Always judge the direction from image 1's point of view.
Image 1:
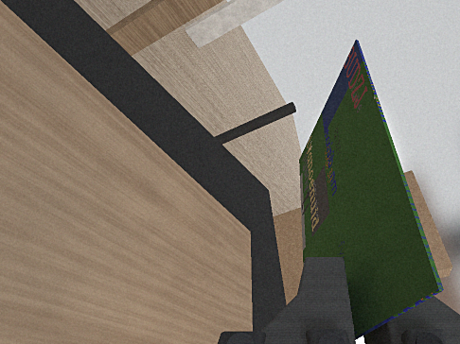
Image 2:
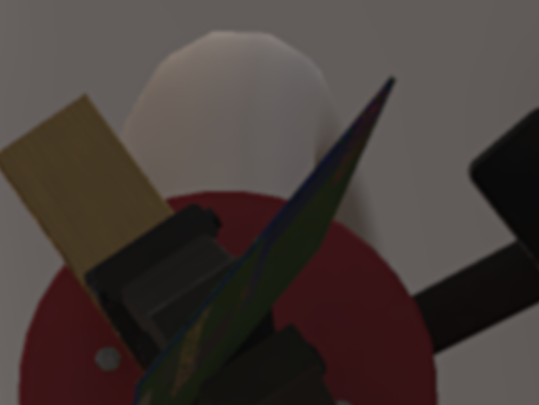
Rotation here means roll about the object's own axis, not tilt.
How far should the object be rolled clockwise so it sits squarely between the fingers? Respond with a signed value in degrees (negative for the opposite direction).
-17
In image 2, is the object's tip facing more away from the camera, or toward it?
Toward
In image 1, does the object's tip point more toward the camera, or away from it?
Away
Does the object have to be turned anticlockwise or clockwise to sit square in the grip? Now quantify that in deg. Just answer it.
Anticlockwise, 17°
